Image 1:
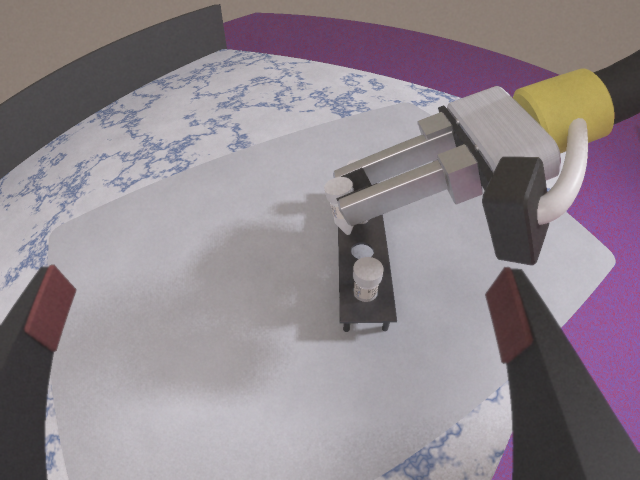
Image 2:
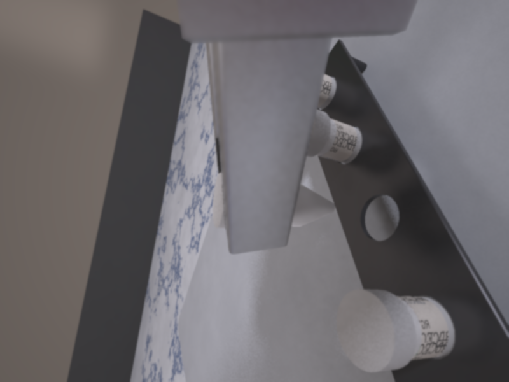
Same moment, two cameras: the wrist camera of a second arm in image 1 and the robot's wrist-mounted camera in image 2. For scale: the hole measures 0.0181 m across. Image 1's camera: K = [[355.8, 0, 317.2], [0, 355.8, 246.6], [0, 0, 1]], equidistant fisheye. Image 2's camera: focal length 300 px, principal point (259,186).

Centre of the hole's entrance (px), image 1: (362,250)
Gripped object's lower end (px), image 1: (348,232)
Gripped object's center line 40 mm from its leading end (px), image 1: (340,194)
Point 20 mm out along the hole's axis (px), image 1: (364,233)
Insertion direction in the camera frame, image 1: [0.03, 0.66, 0.75]
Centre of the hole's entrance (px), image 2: (378,217)
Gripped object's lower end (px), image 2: (332,207)
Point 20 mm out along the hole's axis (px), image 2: (339,209)
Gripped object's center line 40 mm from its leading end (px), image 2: (239,201)
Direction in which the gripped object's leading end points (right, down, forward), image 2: [0.94, 0.08, 0.32]
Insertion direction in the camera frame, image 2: [0.88, 0.18, 0.45]
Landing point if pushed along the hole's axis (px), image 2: (350,211)
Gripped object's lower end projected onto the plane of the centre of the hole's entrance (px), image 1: (347,241)
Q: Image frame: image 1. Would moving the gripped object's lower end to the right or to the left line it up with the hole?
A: Right
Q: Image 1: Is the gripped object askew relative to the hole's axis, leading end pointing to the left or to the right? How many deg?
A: Right, 10°
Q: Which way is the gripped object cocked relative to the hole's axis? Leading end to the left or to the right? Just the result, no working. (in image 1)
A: Right
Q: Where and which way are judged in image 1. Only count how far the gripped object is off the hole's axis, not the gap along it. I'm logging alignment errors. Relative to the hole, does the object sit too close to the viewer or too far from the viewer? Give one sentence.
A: It sits too far from the viewer.
